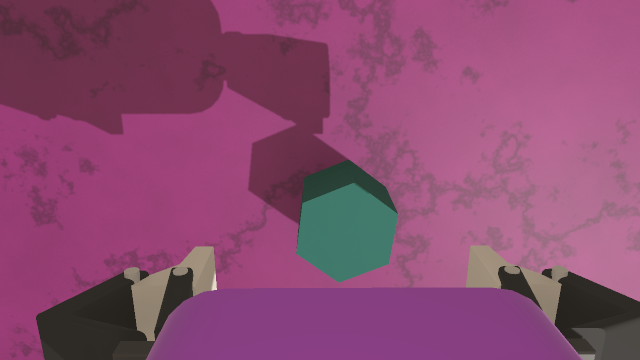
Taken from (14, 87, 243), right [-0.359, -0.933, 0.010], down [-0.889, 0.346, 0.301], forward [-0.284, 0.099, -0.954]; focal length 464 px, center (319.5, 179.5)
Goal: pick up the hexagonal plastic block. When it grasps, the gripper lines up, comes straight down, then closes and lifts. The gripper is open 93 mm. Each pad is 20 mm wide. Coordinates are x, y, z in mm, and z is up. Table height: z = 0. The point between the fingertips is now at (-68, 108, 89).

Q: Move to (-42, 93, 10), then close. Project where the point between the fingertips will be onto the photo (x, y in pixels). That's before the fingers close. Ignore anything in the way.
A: (343, 143)

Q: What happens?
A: It slips out as the fingers close.
